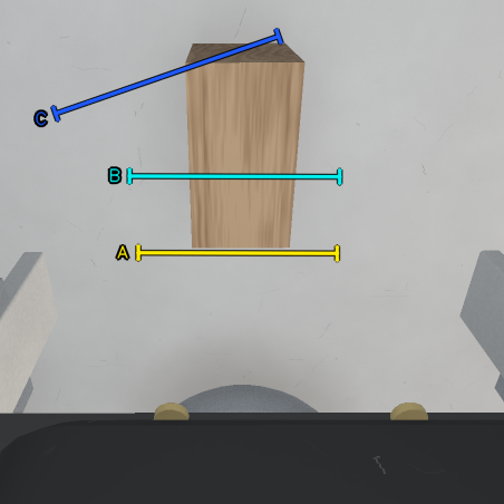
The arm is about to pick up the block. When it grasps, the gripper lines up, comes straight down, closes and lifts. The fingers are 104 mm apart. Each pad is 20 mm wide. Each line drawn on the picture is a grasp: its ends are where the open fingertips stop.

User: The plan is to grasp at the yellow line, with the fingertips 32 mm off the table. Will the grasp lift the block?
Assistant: No.
